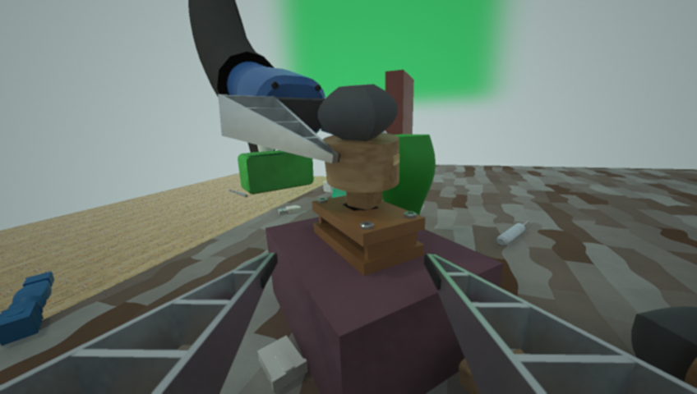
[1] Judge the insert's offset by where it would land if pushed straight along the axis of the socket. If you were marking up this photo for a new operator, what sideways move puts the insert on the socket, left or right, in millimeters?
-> Left, 2.5 mm
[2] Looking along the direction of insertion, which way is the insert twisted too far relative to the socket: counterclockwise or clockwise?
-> counterclockwise
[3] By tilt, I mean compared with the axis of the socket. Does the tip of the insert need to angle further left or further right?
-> Further left
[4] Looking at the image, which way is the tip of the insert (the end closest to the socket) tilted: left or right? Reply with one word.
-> right
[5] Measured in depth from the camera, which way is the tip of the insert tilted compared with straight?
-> Away from the camera
